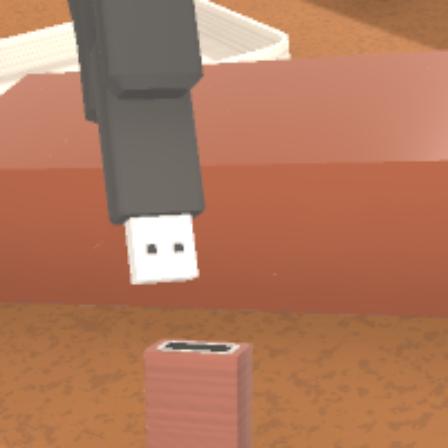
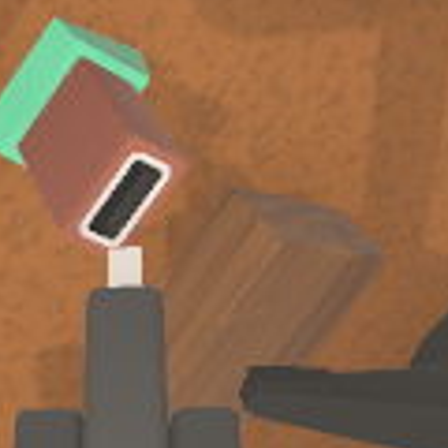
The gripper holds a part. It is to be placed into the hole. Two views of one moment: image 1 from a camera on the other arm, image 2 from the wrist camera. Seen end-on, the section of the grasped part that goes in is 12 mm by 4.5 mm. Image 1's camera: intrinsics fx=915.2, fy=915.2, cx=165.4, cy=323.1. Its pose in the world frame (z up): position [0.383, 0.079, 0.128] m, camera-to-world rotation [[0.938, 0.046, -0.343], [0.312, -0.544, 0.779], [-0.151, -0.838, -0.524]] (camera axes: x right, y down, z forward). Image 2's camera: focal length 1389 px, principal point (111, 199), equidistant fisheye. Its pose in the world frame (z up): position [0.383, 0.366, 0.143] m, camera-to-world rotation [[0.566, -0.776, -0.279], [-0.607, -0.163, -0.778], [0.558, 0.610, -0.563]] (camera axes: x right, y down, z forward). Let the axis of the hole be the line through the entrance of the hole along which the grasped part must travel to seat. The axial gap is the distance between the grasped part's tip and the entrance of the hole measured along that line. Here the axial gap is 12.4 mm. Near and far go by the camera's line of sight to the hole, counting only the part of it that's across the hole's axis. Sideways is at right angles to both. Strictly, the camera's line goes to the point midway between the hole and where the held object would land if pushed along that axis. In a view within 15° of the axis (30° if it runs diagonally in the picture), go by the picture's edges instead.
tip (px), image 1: (165, 280)
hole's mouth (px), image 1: (198, 347)
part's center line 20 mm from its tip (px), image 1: (152, 176)
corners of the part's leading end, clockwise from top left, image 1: (131, 284), (137, 281), (199, 276), (191, 280)
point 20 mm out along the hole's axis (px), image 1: (195, 241)
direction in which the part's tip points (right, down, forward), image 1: [0.12, 0.99, -0.09]
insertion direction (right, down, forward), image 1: [0.03, 0.98, 0.20]
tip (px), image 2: (126, 282)
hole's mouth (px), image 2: (125, 200)
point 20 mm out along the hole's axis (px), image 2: (172, 278)
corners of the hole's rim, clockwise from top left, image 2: (136, 157), (165, 172), (113, 241), (85, 228)
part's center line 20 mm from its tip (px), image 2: (126, 378)
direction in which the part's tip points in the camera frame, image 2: [0.00, -0.54, 0.84]
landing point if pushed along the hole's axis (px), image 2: (99, 234)
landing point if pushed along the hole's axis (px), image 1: (166, 345)

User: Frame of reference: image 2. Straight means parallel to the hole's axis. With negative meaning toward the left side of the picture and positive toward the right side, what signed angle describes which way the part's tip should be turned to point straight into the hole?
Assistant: -16°

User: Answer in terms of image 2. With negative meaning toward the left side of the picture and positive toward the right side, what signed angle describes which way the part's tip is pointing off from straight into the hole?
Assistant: +16°

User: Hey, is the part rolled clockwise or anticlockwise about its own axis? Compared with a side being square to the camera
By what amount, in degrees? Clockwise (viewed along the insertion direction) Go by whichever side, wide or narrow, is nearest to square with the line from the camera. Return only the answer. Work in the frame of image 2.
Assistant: 1 degree anticlockwise

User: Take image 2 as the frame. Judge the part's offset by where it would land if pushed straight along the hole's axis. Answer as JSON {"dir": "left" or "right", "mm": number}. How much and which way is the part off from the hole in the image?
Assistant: {"dir": "left", "mm": 5.5}

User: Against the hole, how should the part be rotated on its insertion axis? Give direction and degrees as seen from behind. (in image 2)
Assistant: Clockwise 38°

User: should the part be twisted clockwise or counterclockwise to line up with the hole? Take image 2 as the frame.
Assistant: clockwise

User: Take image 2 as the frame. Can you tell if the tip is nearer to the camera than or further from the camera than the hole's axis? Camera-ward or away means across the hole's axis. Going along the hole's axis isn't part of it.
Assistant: further

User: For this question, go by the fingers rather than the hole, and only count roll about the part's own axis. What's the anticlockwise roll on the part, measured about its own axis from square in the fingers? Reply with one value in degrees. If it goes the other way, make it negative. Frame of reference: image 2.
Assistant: +1

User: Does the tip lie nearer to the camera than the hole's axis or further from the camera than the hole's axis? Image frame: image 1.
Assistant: further

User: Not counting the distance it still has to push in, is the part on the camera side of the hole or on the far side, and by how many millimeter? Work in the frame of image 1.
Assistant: On the far side, 2.2 mm.
